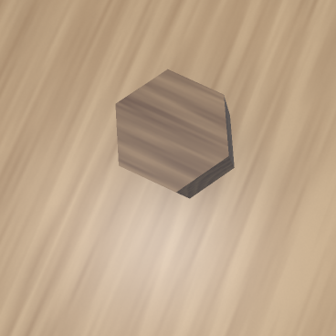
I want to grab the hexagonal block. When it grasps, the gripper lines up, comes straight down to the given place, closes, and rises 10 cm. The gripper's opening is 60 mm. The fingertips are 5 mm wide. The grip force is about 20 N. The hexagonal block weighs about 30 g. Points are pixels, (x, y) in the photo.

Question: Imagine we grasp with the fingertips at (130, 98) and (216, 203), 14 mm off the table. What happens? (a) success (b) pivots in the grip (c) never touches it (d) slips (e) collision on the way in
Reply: a
